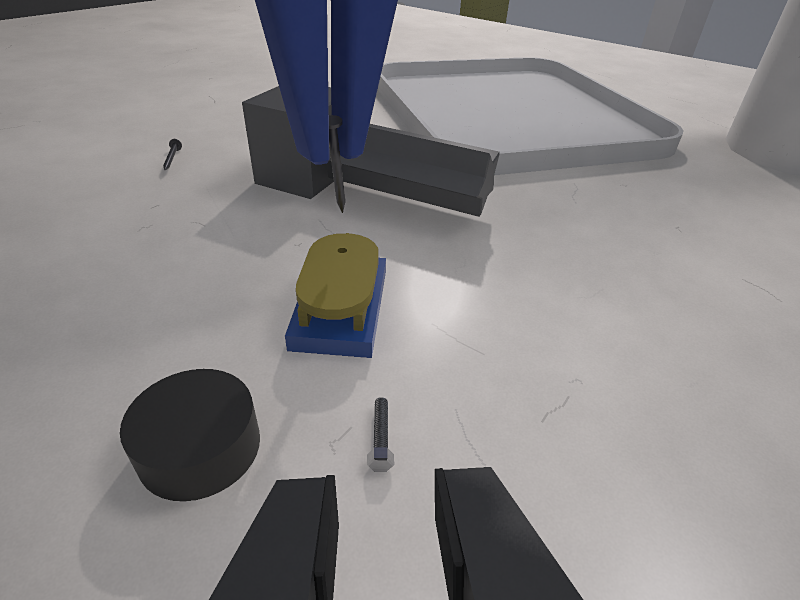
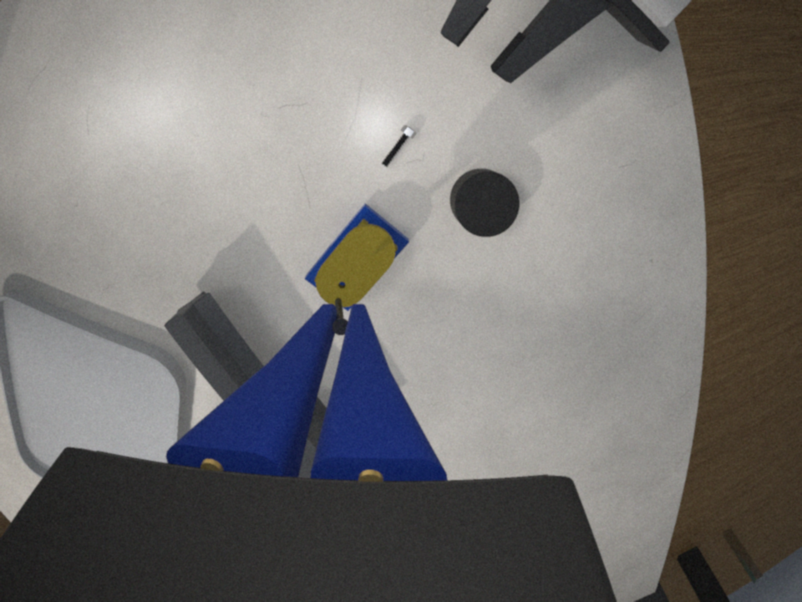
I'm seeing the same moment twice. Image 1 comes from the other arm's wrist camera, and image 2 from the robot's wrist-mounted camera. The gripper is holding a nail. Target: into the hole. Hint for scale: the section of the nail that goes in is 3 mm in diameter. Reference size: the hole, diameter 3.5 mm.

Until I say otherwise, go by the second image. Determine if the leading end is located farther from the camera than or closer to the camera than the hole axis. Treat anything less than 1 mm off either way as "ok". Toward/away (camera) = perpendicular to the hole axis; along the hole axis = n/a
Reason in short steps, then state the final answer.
The second image: leading end at [338, 297], hole at [342, 285]
The first image: leading end at [342, 212], hole at [342, 250]
Let g be the gap along the axis, d the offset away from the second image's camera, and s the offset to the right in the second image
s ≈ -0.7 mm
In the second image it looks 5.9 mm out along the axis: 0.37 g + 0.93 d = 5.9
In the first image it looks 12.8 mm out along the axis: 0.83 g + 0.53 d - 0.16 s = 12.8
Solving: g = 15.1 mm, d = 0.4 mm
Answer: ok
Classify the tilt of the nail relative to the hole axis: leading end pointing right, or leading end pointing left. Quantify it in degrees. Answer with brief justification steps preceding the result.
Leading end at [338, 297]
30 mm back along its center line: [340, 324]
If it were straight, that would be at [332, 328]
The difference has a component of 7.7 px right
At about 2.61 px/mm, that's 7.7 / 2.61 = 3.0 mm
Its back end leans asin(3.0 / 30) = 6° that way, so its leading end points left
Answer: 6° left
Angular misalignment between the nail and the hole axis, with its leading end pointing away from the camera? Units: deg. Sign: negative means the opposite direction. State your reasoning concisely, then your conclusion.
Leading end at [338, 297]
30 mm back along its center line: [340, 324]
If it were straight, that would be at [332, 328]
The difference has a component of 5.4 px closer to the camera
At about 2.33 px/mm, that's 5.4 / 2.33 = 2.3 mm
Its back end leans asin(2.3 / 30) = 4° that way, so its leading end points farther from the camera
Answer: 4
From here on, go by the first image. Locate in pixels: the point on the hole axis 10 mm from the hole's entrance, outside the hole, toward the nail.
[341, 226]
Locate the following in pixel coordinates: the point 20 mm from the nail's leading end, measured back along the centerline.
[335, 159]
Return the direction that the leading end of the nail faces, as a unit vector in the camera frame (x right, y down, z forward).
[0.02, 0.69, 0.72]
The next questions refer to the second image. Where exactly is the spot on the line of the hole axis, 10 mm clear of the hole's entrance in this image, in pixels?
[340, 293]
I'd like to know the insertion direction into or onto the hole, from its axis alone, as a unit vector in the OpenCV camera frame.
[-0.06, -0.39, 0.92]
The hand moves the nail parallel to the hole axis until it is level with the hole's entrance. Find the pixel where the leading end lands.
[340, 285]
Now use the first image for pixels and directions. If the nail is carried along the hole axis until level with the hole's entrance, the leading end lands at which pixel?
[343, 249]
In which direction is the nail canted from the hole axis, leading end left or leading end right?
right
